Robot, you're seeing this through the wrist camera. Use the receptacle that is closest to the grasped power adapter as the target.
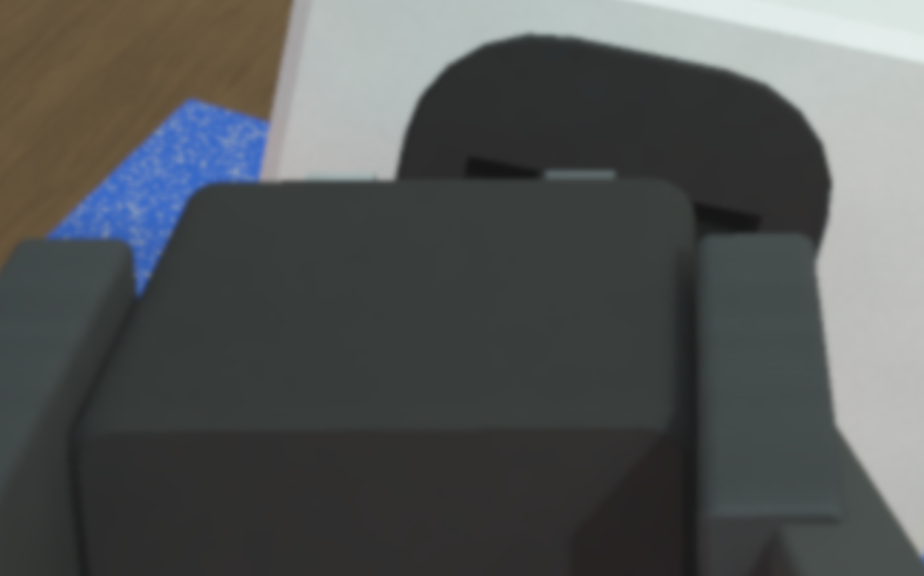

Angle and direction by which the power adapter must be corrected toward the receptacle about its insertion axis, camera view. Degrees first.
13° clockwise
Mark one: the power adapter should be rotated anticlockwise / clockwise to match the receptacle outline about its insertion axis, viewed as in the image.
clockwise
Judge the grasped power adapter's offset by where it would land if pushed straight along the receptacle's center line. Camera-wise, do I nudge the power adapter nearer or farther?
farther
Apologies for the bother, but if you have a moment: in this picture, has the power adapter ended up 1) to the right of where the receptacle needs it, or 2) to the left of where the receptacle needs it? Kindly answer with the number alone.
2
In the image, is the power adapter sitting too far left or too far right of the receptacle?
Left
